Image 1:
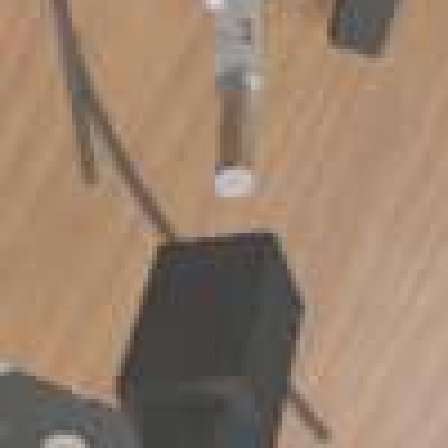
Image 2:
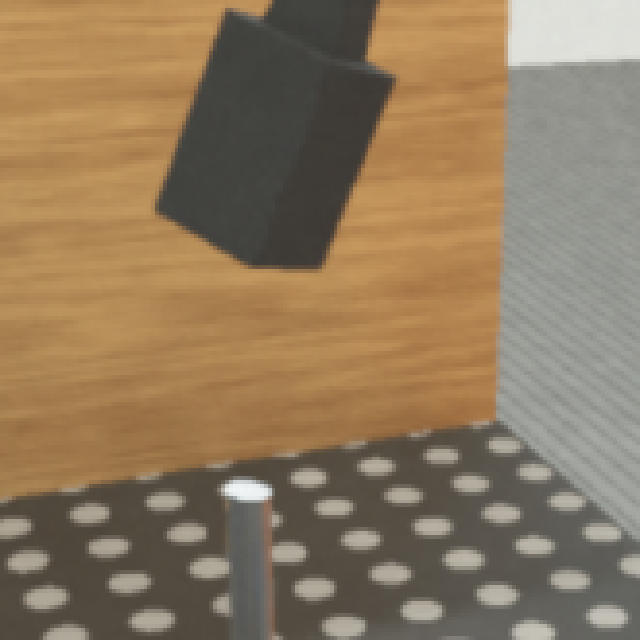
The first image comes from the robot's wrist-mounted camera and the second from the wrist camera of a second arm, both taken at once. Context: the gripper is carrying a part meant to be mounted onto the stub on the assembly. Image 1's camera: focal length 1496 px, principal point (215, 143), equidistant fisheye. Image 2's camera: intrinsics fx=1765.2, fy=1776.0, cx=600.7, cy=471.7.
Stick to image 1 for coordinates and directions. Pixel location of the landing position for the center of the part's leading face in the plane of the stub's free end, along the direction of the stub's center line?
(234, 182)
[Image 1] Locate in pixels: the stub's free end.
(234, 183)
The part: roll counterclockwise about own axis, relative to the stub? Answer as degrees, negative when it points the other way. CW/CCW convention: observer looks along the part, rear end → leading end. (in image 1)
0
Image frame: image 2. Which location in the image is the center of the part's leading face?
(238, 241)
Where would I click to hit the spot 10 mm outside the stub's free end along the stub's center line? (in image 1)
(233, 209)
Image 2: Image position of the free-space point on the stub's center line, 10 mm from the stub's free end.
(245, 415)
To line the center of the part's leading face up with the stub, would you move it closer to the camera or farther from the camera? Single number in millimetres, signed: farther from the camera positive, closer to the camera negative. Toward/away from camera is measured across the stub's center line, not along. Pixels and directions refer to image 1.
+0.2
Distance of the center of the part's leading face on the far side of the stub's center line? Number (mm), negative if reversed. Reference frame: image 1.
-0.2
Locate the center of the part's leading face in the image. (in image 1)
(231, 276)
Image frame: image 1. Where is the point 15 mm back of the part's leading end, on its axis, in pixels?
(209, 364)
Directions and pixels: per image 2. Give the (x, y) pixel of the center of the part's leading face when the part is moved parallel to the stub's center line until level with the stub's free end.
(246, 490)
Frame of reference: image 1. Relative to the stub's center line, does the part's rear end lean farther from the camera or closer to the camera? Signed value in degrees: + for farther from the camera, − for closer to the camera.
+20
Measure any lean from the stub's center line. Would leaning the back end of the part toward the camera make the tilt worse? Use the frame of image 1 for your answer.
No
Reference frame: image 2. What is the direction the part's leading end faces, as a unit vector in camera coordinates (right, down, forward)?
[-0.40, 0.87, 0.28]
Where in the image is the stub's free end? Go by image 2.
(247, 490)
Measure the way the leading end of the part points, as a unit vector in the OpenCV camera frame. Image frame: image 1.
[0.18, -0.63, 0.75]
